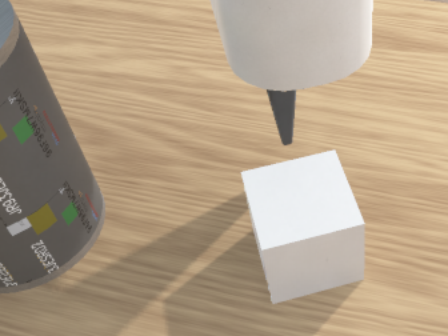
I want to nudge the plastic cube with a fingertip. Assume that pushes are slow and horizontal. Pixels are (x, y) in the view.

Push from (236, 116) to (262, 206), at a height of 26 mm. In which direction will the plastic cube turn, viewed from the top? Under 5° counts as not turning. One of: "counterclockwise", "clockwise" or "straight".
counterclockwise
